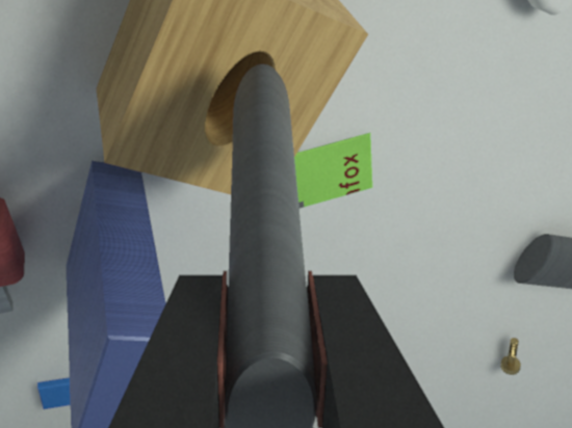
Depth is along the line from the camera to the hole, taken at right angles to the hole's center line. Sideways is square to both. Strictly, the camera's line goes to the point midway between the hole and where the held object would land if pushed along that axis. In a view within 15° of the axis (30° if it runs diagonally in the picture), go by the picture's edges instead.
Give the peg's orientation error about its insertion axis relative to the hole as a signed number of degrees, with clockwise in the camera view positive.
-27°

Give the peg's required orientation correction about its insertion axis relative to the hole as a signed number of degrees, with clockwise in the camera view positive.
27°

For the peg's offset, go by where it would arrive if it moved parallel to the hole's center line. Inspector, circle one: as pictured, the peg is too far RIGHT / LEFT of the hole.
Right

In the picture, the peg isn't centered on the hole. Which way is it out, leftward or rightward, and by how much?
Rightward, 3.3 mm

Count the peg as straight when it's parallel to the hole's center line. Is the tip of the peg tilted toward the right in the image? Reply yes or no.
yes

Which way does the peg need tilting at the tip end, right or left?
Left

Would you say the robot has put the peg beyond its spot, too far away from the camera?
No

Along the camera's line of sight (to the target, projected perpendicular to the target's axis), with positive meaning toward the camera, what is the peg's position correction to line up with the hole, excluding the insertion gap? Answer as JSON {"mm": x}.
{"mm": -2.0}
